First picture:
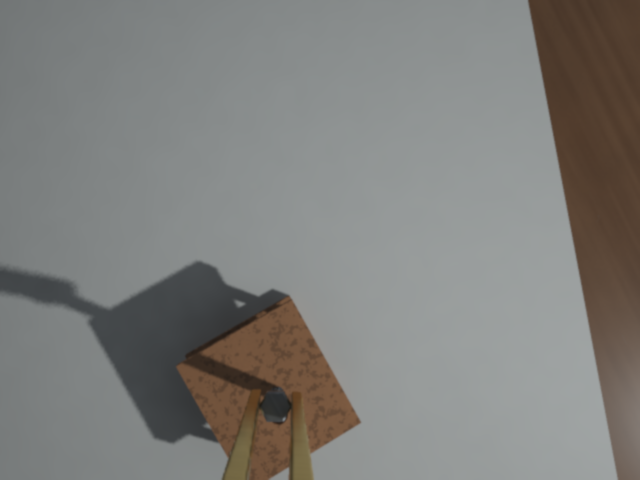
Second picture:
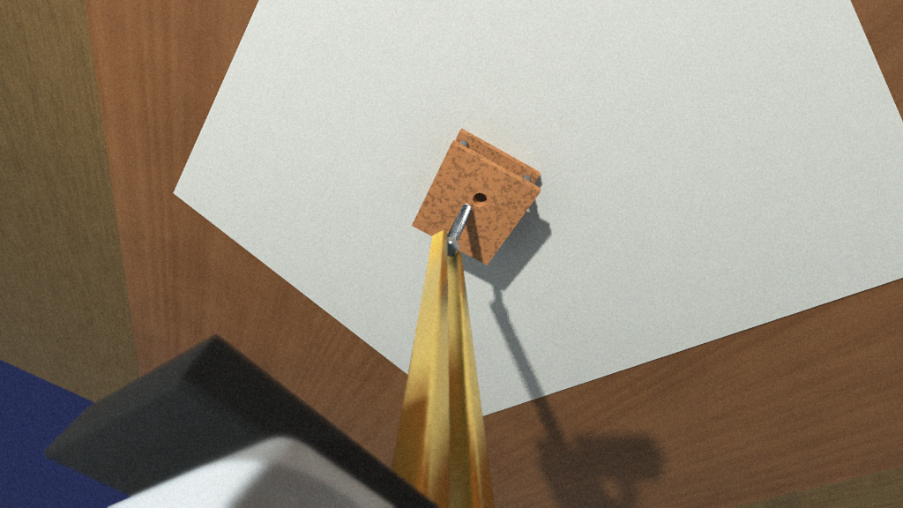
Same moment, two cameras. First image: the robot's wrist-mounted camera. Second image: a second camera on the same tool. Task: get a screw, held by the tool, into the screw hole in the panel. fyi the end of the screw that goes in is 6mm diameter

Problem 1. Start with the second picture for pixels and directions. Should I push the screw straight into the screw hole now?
No. Swing the screw's tail end 3.5° right and 7.6° towards the camera, pivoting on its tip. Move the screw 5 mm right and 6 mm towards the camera. Then slide it straight in.
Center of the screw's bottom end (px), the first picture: (277, 394)
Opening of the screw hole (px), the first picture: (277, 414)
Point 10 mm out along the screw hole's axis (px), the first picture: (278, 422)
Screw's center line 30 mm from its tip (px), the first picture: (275, 404)
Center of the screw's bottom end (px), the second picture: (466, 208)
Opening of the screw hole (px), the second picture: (479, 199)
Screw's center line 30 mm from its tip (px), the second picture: (450, 241)
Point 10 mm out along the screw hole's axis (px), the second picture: (477, 208)
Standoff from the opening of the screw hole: 2 mm
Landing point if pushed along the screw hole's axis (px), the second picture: (467, 206)
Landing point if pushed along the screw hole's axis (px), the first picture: (277, 393)
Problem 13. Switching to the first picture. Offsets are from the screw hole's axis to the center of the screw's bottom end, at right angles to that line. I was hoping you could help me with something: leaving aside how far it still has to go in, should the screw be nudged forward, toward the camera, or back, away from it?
back
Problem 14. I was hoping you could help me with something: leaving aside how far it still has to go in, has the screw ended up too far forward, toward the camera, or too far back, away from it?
forward
